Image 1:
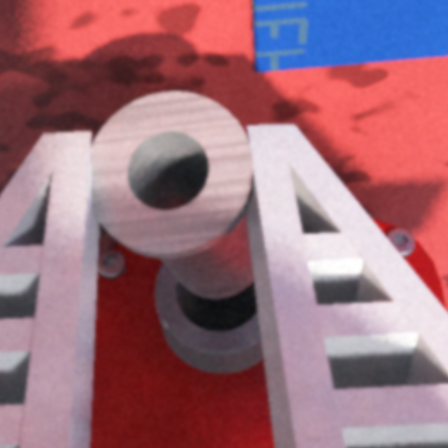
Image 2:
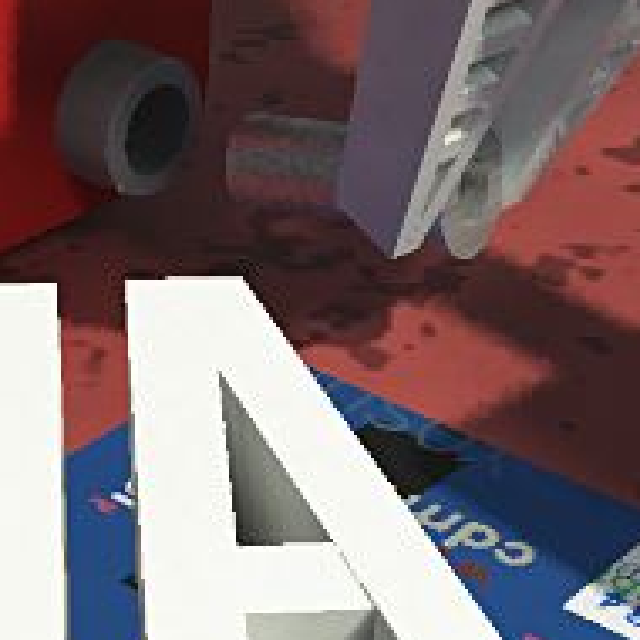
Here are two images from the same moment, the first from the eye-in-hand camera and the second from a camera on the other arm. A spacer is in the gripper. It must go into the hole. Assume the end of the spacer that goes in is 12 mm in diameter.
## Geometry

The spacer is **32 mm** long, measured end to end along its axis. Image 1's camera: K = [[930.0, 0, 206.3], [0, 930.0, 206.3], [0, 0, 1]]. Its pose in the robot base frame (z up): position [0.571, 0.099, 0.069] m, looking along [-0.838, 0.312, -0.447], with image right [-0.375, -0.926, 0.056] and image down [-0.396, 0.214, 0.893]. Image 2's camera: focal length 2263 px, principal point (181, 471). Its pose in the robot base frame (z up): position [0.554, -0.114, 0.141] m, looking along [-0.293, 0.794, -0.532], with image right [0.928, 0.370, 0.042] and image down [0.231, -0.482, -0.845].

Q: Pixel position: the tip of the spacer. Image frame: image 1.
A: (216, 252)
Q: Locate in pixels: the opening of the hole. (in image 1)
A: (219, 289)
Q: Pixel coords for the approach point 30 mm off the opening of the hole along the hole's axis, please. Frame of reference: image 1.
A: (208, 193)
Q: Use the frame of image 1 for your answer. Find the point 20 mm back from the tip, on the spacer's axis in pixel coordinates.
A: (189, 205)
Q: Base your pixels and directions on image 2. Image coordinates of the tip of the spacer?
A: (251, 159)
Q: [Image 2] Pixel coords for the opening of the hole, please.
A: (157, 130)
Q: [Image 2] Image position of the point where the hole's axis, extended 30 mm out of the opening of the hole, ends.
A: (339, 201)
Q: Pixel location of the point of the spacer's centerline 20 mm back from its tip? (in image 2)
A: (389, 179)
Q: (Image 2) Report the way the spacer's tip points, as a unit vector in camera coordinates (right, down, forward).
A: [-0.82, -0.20, 0.53]
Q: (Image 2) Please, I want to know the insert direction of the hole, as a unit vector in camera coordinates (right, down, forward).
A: [-0.76, -0.37, 0.53]
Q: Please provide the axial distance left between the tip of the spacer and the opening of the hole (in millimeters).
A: 16.0
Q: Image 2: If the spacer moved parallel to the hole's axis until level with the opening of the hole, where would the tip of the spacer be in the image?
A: (156, 122)
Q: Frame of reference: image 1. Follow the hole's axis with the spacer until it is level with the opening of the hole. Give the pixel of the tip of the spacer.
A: (221, 297)
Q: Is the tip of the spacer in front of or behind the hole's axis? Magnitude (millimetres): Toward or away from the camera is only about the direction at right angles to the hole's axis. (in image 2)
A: 0.8 mm in front
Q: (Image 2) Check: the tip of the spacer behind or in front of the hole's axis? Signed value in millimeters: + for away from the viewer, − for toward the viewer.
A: -0.8
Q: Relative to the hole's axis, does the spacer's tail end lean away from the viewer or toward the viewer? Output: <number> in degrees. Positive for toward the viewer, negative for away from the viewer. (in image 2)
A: -1
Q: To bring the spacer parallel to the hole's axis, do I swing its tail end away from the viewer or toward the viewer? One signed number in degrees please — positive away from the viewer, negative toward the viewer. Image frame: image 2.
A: -1
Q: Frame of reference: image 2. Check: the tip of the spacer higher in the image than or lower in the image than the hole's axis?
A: Higher
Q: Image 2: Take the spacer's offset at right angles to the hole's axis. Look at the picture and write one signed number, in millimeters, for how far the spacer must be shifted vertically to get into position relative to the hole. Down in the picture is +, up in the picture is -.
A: +0.9 mm
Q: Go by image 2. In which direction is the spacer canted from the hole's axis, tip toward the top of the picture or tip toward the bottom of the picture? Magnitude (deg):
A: 11° down
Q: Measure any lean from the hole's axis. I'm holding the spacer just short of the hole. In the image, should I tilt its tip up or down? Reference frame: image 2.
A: Up
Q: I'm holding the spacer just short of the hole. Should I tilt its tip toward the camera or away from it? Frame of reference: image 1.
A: Toward the camera.
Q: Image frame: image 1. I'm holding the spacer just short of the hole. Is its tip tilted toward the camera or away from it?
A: Away from the camera.
